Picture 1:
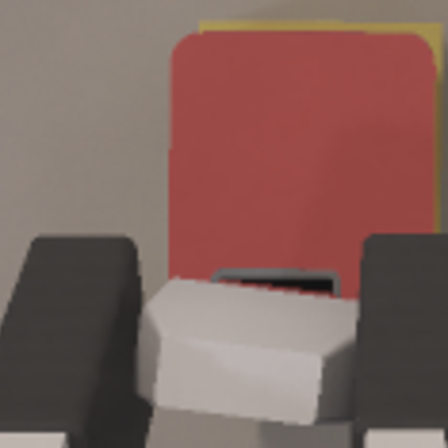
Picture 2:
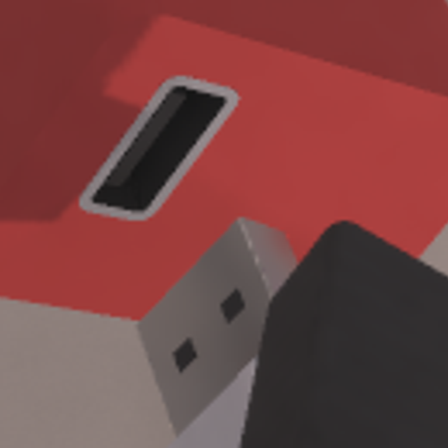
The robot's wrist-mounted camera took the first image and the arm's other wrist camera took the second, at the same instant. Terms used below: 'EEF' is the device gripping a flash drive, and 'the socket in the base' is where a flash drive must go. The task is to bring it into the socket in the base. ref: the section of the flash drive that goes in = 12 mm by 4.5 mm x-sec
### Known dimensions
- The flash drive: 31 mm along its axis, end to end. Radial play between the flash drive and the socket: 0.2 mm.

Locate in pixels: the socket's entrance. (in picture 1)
[275, 299]

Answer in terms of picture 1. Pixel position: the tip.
[275, 308]

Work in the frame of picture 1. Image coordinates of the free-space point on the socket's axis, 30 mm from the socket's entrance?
[243, 360]

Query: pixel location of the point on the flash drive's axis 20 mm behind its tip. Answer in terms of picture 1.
[253, 351]

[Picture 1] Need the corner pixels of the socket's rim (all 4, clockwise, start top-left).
[218, 276], [332, 277], [332, 321], [218, 320]

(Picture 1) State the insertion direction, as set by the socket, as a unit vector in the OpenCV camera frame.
[-0.03, -0.03, 1.00]

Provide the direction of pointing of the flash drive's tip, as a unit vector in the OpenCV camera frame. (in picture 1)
[-0.03, -0.03, 1.00]

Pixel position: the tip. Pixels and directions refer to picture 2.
[209, 277]

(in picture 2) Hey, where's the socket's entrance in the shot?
[158, 150]

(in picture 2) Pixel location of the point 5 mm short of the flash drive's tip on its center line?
[230, 330]

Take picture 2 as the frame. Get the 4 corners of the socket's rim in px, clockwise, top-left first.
[174, 83], [229, 98], [143, 213], [88, 201]

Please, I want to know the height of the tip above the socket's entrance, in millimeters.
12

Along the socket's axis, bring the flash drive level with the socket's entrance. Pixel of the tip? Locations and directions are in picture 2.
[164, 163]

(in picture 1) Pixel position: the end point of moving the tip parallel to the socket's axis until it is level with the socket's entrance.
[285, 288]

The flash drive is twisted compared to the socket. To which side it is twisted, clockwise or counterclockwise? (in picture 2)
Clockwise

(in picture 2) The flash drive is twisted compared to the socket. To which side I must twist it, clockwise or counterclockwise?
Counterclockwise

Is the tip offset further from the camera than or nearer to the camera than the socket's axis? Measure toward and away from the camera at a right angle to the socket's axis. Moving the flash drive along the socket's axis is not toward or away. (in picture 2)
further

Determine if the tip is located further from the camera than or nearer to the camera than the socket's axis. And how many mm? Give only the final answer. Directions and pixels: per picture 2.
2 mm further

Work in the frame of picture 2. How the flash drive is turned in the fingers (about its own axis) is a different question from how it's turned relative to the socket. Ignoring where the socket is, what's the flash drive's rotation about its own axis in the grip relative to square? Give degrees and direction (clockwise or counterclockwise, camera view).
8° clockwise

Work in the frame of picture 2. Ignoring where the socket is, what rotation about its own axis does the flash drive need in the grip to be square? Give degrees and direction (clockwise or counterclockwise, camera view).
8° counterclockwise
